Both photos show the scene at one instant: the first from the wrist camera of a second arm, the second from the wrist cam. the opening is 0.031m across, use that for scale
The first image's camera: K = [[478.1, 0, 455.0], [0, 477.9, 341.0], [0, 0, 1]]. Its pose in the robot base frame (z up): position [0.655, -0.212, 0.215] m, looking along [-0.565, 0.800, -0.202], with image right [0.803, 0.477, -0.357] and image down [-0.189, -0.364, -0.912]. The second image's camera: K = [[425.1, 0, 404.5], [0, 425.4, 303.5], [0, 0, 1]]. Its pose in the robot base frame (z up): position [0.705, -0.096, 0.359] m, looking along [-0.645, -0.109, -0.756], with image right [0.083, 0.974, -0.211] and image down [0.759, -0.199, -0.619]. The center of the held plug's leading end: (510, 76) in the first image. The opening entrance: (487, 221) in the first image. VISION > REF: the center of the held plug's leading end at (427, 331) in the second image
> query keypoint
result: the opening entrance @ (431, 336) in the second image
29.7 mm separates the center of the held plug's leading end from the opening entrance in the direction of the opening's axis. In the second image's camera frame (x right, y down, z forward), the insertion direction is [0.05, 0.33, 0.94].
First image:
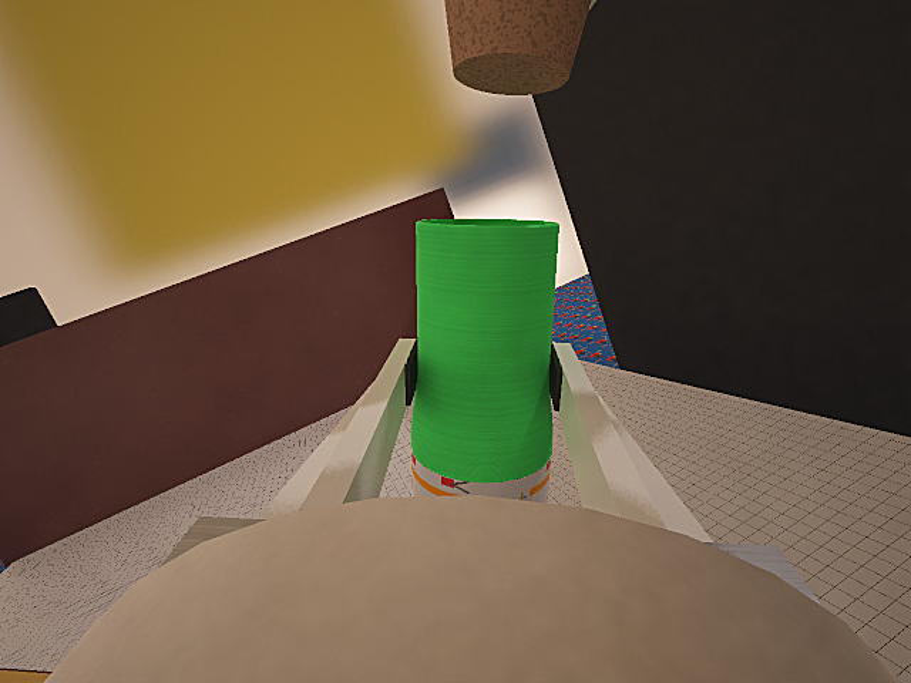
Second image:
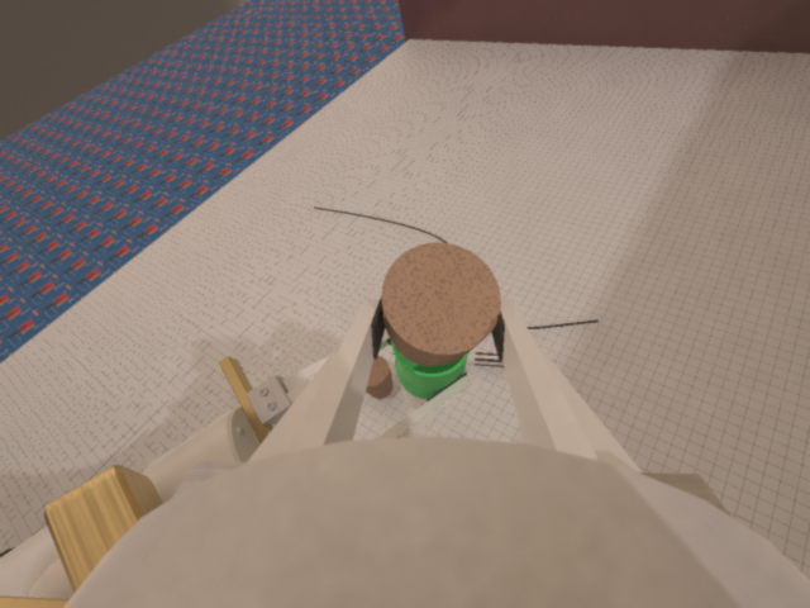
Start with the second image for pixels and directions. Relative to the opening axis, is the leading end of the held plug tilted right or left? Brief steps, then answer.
Leading end at (427, 331)
30 mm back along its center line: (439, 300)
If it were straight, that would be at (427, 302)
The difference has a component of 12.7 px right
At about 3.6 px/mm, that's 12.7 / 3.6 = 3.5 mm
Its tail end leans asin(3.5 / 30) = 7° that way, so its leading end points left
Answer: left
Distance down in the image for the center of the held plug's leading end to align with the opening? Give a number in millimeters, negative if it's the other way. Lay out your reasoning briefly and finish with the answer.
Leading end at (427, 331), opening at (431, 336)
Gap along the axis ≈ 29.7 mm
Pushed straight in, it lands at (427, 351)
Its miss has a component of 14.4 px down in the image
Scale that way ≈ 2.36 px/mm
Offset = 14.4 / 2.36 = 6.1 mm
Answer: -6.1
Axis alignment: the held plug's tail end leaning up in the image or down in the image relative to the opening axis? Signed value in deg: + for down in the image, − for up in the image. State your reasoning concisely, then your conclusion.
Leading end at (427, 331)
30 mm back along its center line: (439, 300)
If it were straight, that would be at (427, 302)
The difference has a component of 1.9 px up in the image
At about 3.39 px/mm, that's 1.9 / 3.39 = 0.6 mm
Its tail end leans asin(0.6 / 30) = 1° that way, so its leading end points down in the image
Answer: -1
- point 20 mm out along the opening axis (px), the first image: (489, 130)
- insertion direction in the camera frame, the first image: [-0.01, 0.96, 0.29]
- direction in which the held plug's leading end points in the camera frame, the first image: [-0.07, 0.98, 0.19]
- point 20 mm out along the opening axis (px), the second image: (431, 322)
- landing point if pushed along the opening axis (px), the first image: (504, 223)
